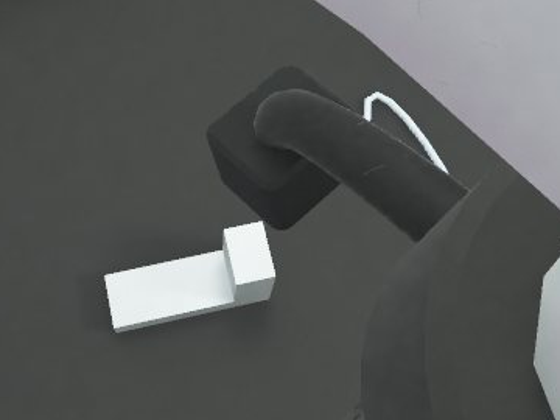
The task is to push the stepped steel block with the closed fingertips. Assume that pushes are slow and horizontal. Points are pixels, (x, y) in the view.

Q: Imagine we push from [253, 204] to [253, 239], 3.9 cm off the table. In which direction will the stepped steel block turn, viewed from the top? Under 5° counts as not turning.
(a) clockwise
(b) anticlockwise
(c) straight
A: a
